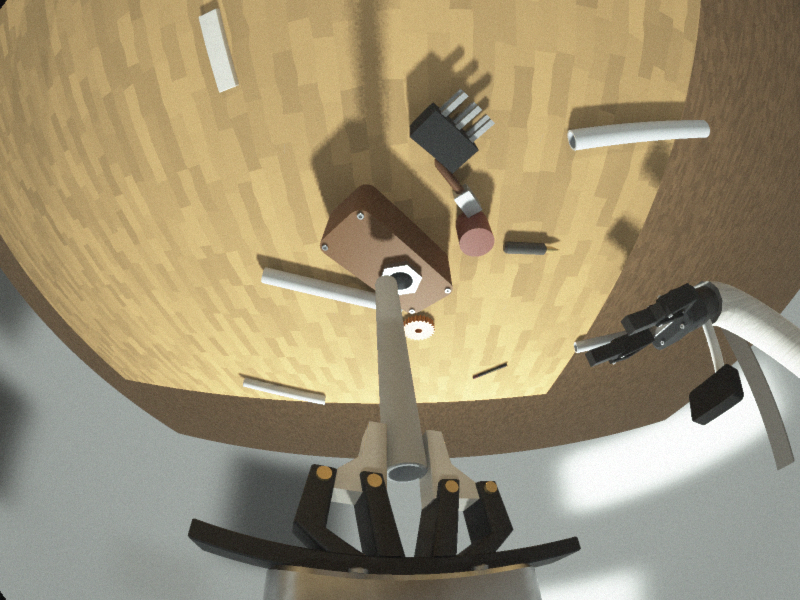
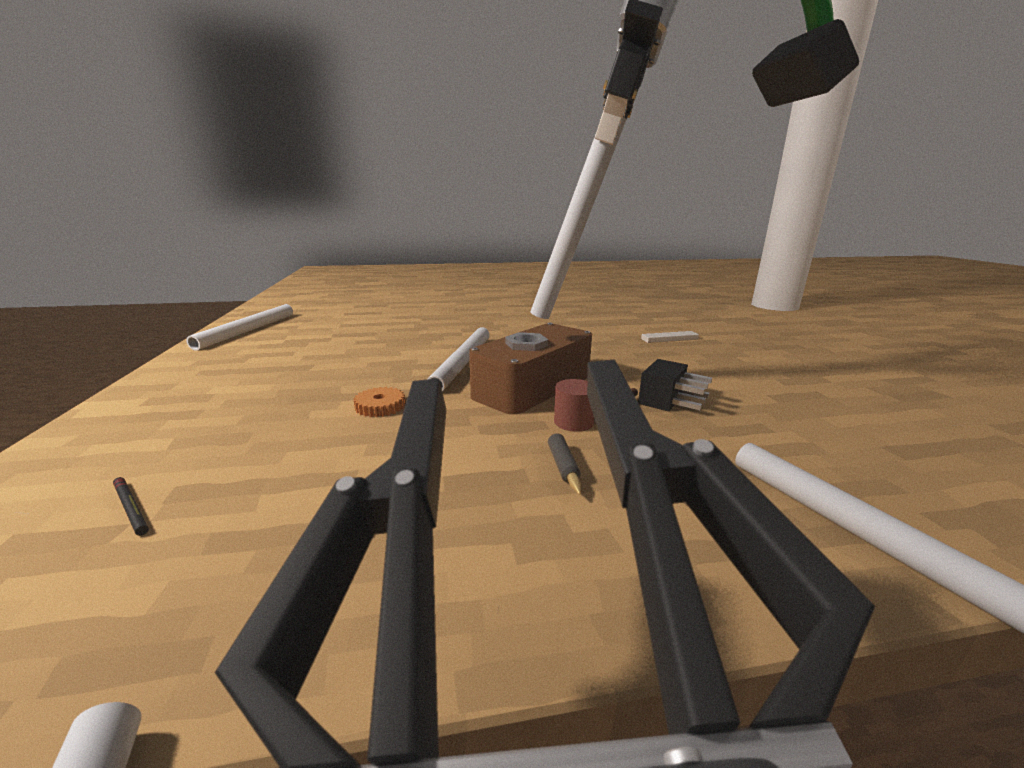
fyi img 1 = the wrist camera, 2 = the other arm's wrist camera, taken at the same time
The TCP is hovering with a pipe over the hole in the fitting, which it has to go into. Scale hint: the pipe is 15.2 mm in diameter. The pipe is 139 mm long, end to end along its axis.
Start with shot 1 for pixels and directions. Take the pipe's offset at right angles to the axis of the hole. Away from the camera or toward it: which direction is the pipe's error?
Toward the camera.

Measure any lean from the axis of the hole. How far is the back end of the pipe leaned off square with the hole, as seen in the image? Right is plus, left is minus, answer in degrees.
5°

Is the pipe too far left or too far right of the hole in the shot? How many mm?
Left, 10.0 mm

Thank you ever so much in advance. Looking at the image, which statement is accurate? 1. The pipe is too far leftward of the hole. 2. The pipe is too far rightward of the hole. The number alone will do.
1

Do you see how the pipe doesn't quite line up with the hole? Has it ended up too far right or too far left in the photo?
It's ended up too far left.

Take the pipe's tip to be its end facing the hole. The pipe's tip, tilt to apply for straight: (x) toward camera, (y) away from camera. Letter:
x
